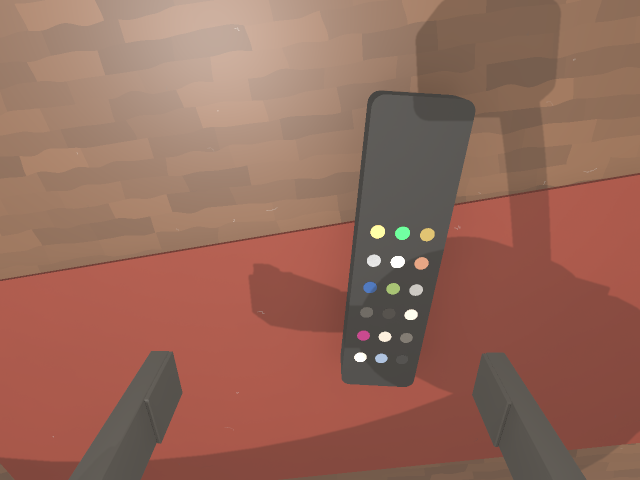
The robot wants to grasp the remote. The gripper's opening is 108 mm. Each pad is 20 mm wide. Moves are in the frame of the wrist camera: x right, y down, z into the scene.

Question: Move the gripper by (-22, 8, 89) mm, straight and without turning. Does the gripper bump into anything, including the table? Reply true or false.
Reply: true

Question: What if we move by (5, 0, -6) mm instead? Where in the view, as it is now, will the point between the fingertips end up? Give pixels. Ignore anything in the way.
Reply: (341, 379)

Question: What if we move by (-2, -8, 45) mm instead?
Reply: (320, 322)

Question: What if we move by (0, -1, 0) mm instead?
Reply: (326, 369)

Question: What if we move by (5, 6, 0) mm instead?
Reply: (339, 391)

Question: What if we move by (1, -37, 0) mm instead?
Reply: (328, 271)

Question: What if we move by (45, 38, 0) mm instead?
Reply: (451, 478)

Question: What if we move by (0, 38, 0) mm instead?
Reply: (326, 477)

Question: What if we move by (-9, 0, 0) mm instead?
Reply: (302, 373)
